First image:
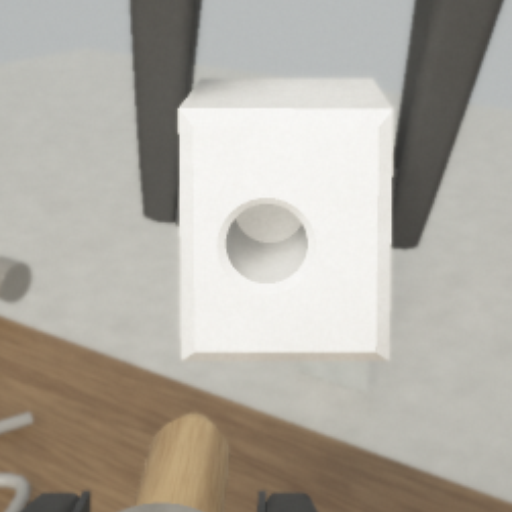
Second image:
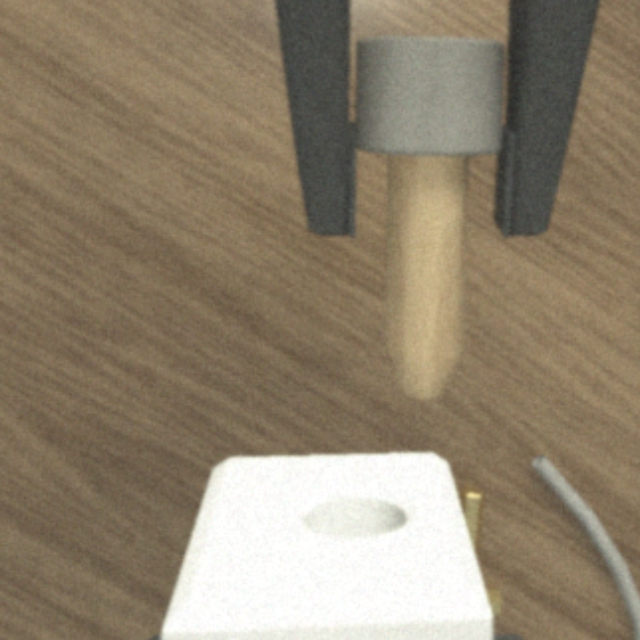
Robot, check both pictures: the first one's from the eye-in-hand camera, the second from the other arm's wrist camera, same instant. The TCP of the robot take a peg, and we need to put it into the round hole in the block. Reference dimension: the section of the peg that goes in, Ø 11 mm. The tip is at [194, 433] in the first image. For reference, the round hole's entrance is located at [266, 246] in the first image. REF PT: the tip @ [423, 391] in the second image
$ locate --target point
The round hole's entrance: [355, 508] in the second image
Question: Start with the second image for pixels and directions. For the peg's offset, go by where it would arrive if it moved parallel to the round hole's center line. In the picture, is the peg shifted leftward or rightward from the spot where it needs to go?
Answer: It's shifted rightward.
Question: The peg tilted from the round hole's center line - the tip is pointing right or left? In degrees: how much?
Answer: 0°
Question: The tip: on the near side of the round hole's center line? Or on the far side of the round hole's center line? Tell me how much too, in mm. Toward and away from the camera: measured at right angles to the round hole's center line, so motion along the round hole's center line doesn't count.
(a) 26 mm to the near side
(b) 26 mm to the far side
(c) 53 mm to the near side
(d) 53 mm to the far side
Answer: b
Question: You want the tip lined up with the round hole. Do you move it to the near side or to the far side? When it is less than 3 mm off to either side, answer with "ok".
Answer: Near side
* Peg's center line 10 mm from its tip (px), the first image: [186, 470]
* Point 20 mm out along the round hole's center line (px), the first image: [262, 294]
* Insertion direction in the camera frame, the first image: [-0.01, -0.11, 0.99]
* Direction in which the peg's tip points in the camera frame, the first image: [-0.01, -0.11, 0.99]
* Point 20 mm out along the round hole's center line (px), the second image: [357, 339]
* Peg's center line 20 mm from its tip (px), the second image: [426, 252]
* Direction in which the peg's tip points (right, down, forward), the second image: [-0.02, 0.99, 0.15]
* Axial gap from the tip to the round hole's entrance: 5 mm
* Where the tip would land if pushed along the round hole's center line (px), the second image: [423, 427]
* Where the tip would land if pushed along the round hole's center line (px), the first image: [197, 415]
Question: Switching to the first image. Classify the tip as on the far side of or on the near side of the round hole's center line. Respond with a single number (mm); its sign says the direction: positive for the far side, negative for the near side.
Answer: 27
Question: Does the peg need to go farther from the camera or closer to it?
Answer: Closer to the camera, by 27 mm.
